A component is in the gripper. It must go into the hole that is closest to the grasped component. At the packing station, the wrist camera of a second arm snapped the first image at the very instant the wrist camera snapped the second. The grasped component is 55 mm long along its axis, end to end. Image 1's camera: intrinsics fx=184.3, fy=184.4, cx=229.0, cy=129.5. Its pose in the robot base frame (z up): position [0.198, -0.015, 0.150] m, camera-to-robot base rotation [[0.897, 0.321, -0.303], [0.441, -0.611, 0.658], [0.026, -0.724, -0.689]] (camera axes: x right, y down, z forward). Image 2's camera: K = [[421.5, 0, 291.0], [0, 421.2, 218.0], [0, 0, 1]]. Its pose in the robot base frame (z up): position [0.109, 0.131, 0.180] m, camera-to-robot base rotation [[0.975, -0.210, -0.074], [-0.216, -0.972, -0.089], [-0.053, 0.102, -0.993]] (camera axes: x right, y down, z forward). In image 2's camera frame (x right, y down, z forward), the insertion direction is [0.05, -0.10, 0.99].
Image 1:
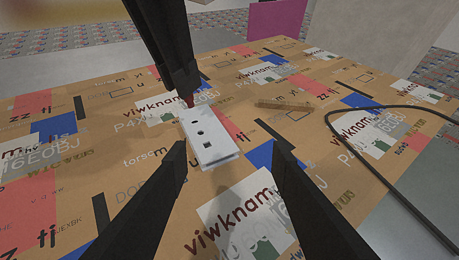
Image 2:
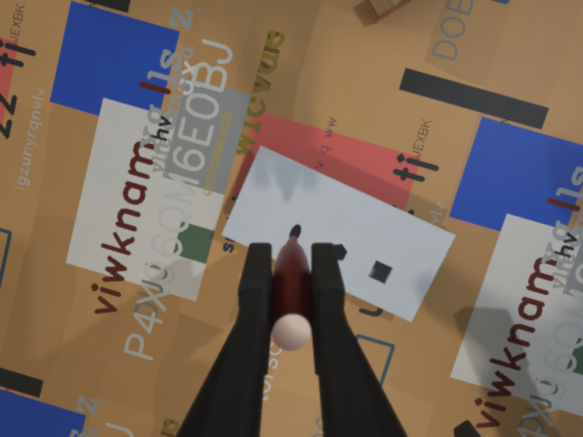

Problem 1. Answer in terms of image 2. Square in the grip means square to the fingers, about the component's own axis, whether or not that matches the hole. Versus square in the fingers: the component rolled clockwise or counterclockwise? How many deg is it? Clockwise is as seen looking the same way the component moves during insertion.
Clockwise, 19 deg
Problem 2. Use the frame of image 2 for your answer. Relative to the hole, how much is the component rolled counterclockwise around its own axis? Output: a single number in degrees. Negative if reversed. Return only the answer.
5
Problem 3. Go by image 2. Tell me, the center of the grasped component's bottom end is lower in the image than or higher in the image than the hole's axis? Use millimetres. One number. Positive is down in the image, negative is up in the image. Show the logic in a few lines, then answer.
Tip at (291, 244), hole at (295, 233)
Gap along the axis ≈ 21.5 mm
Pushed straight in, it lands at (294, 235)
Its miss has a component of 2.8 px down in the image
Scale that way ≈ 2.46 px/mm
Offset = 2.8 / 2.46 = 1.1 mm
Answer: 1.1
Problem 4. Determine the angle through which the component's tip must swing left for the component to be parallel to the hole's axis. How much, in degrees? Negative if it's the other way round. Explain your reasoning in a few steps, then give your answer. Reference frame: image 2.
Tip at (291, 244)
50 mm back along its center line: (291, 321)
If it were straight, that would be at (280, 279)
The difference has a component of 11.0 px right
At about 4.22 px/mm, that's 11.0 / 4.22 = 2.6 mm
Its rear end leans asin(2.6 / 50) = 3° that way, so its tip points left
Answer: -3
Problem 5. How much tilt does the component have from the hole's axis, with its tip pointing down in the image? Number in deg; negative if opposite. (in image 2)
-12
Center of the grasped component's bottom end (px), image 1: (191, 106)
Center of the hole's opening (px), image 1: (194, 121)
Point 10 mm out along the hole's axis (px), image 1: (193, 115)
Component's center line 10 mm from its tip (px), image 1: (189, 99)
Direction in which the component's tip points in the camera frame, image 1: [0.06, 0.57, 0.82]
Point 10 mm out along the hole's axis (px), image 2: (294, 236)
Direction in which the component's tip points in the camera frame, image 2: [0.00, -0.31, 0.95]
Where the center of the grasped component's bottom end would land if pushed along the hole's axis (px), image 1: (193, 122)
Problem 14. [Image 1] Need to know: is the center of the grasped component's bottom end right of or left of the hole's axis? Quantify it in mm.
Left, 1.1 mm
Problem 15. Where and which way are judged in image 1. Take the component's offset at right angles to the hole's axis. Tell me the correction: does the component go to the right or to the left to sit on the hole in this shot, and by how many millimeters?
To the right, 1.1 millimeters
